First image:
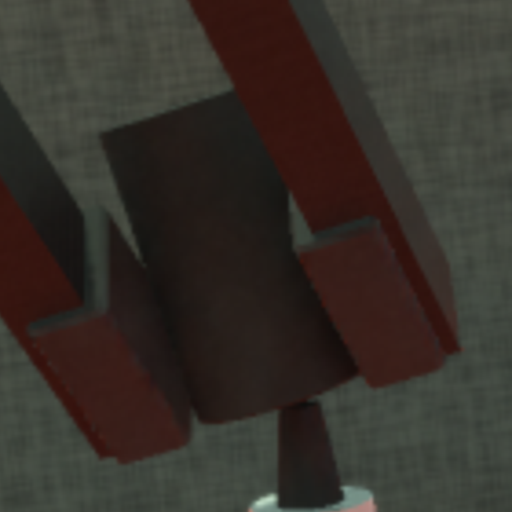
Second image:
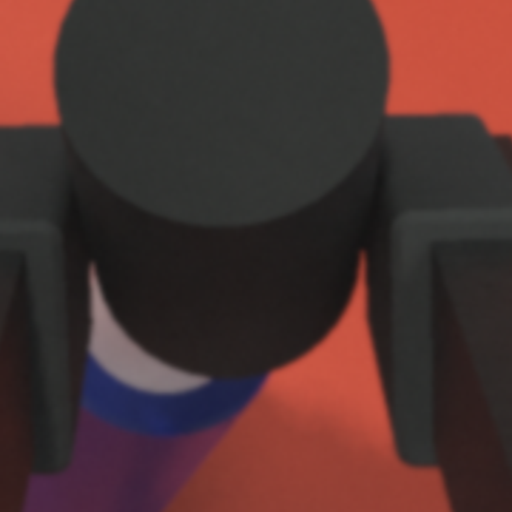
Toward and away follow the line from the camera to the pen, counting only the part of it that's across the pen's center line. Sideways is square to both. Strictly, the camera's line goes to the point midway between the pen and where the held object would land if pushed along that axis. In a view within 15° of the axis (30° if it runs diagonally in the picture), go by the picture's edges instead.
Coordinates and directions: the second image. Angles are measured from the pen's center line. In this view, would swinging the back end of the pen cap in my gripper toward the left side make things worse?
Yes
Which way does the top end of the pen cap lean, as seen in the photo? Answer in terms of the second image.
Left
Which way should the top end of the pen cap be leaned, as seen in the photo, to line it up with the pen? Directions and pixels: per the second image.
Right
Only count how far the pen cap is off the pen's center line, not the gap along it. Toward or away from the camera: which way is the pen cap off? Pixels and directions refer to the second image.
Toward the camera
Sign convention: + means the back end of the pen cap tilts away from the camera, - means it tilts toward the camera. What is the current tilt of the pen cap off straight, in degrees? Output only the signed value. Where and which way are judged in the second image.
-7
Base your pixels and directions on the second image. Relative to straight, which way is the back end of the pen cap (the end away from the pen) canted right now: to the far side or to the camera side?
Camera side
